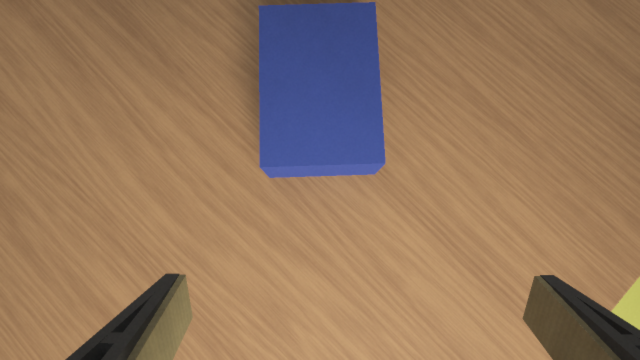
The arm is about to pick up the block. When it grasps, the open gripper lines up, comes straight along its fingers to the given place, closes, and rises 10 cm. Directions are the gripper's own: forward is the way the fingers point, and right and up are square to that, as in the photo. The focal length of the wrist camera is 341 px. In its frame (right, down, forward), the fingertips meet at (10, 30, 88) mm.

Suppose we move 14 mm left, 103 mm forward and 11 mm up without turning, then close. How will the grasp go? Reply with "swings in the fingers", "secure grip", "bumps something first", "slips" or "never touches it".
secure grip

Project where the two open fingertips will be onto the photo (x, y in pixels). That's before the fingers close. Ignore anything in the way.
(229, 145) and (394, 146)

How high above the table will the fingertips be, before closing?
17 mm
